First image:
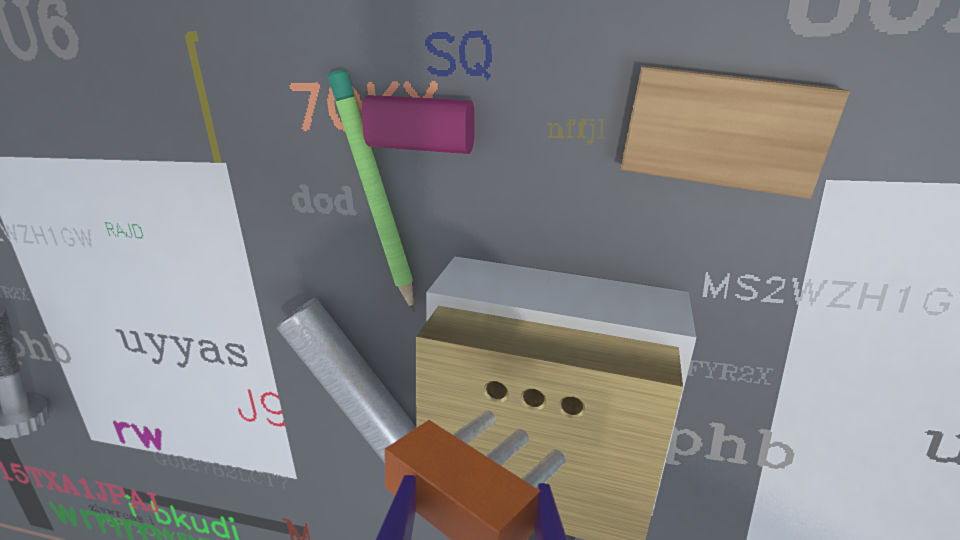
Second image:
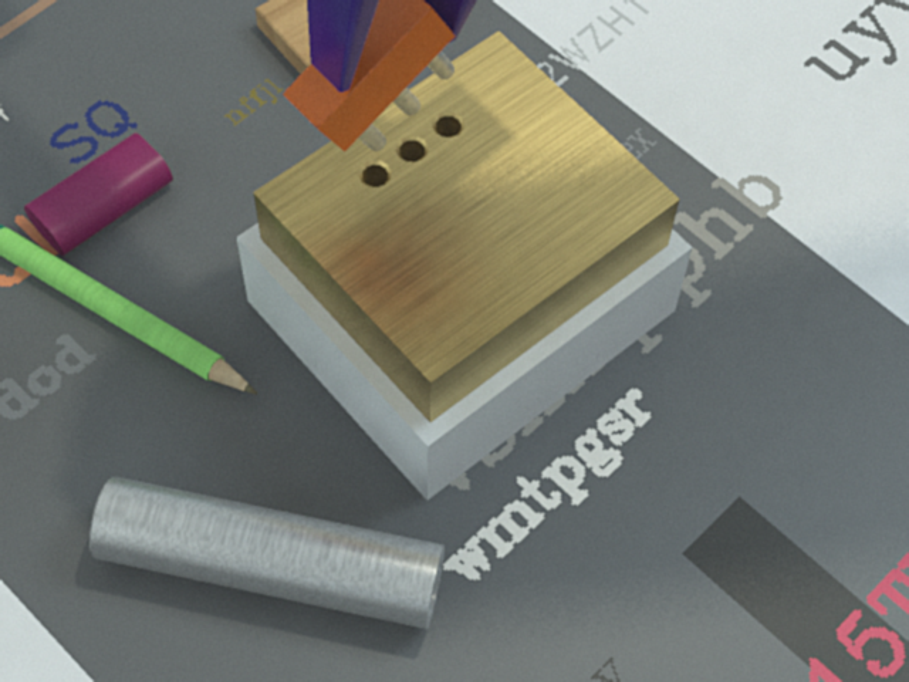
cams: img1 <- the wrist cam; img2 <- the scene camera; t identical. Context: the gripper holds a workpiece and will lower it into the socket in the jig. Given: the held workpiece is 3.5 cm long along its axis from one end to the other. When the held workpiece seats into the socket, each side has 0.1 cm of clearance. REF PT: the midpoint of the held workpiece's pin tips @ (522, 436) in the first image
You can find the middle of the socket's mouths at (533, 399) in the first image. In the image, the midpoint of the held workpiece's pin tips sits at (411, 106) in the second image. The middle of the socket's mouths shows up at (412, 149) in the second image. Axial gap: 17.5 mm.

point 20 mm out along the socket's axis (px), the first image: (520, 442)
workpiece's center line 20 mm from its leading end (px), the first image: (476, 473)
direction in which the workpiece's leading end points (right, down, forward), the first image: [0.64, -0.27, 0.72]
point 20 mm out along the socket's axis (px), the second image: (411, 100)
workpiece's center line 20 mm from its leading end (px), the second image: (381, 76)
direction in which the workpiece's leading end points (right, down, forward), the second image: [0.33, 0.22, 0.92]
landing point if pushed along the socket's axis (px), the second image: (411, 148)
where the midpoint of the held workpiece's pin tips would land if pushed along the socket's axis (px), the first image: (533, 399)

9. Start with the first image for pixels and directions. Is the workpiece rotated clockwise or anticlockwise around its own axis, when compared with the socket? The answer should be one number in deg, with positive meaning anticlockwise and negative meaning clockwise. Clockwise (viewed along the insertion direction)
0

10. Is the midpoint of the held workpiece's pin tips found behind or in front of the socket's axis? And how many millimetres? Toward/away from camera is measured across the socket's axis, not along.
0.2 mm in front

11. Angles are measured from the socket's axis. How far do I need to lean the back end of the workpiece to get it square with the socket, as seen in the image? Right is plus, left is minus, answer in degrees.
25°

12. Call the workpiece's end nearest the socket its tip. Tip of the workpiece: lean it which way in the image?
Left

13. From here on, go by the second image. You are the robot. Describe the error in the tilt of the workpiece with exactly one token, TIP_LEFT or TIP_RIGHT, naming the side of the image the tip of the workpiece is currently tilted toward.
TIP_RIGHT
